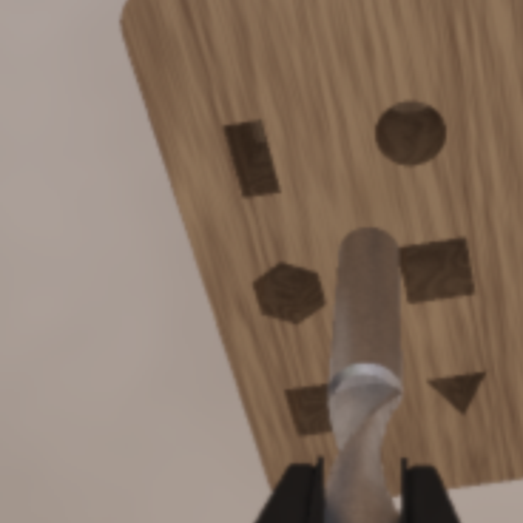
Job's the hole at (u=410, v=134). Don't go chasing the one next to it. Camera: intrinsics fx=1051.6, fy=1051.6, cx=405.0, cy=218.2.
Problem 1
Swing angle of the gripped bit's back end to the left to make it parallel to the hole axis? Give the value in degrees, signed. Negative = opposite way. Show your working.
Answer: Leading end at (369, 249)
50 mm back along its center line: (363, 443)
If it were straight, that would be at (365, 448)
The difference has a component of 1.3 px to the left
At about 7.45 px/mm, that's 1.3 / 7.45 = 0.2 mm
Its back end leans asin(0.2 / 50) = 0° that way
Answer: 0

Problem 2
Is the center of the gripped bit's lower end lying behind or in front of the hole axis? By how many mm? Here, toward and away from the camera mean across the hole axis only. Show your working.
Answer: Leading end at (369, 249), hole at (410, 134)
Gap along the axis ≈ 9.8 mm
Pushed straight in, it lands at (369, 221)
Its miss has a component of 86.8 px away from the viewer
Scale that way ≈ 4.91 px/mm
Offset = 86.8 / 4.91 = 17.7 mm
Answer: behind, 17.7 mm

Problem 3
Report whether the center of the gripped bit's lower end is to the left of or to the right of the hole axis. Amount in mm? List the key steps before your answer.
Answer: Leading end at (369, 249), hole at (410, 134)
Gap along the axis ≈ 9.8 mm
Pushed straight in, it lands at (369, 221)
Its miss has a component of 41.8 px to the left
Scale that way ≈ 5.58 px/mm
Offset = 41.8 / 5.58 = 7.5 mm
Answer: left, 7.5 mm
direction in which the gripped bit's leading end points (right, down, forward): [-0.01, -0.49, 0.87]
